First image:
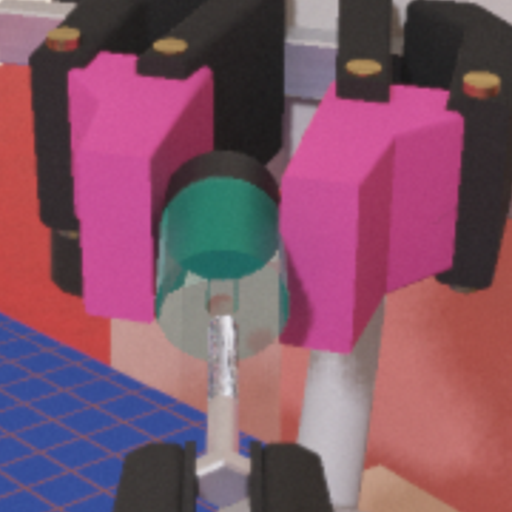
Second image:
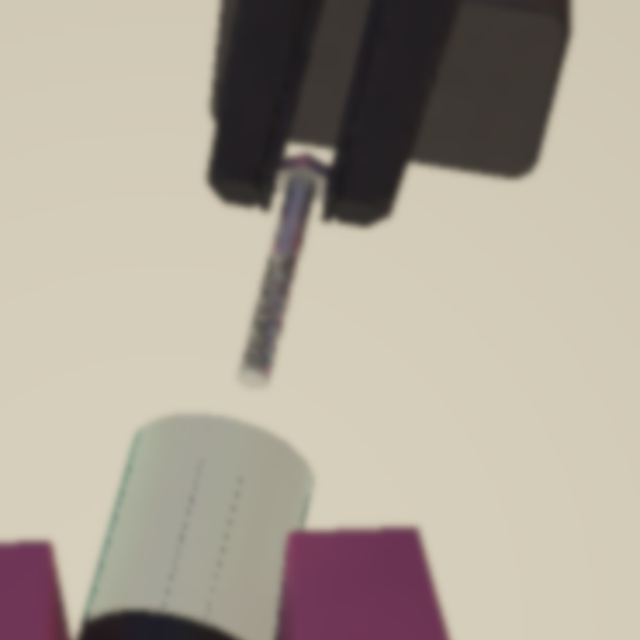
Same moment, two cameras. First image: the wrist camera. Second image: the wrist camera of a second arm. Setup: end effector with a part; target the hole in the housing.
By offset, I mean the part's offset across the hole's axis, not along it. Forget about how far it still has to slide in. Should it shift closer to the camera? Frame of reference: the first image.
No

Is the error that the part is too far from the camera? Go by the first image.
No

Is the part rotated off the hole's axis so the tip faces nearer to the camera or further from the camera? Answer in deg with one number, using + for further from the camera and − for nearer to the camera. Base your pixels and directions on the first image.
0

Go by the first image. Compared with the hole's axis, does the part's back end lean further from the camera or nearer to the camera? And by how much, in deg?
0 degrees
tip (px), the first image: (222, 326)
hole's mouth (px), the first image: (222, 307)
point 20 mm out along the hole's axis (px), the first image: (221, 420)
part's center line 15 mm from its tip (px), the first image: (222, 419)
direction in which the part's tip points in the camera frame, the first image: [0.00, -0.44, 0.90]
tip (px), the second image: (253, 380)
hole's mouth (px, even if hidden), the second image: (222, 467)
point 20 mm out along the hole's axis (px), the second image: (272, 269)
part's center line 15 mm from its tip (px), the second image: (287, 246)
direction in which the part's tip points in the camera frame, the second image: [-0.23, 0.89, -0.39]
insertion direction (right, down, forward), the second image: [-0.23, 0.89, -0.40]
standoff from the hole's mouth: 12.7 mm
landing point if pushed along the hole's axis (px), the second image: (221, 505)
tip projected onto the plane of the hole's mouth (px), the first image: (222, 259)
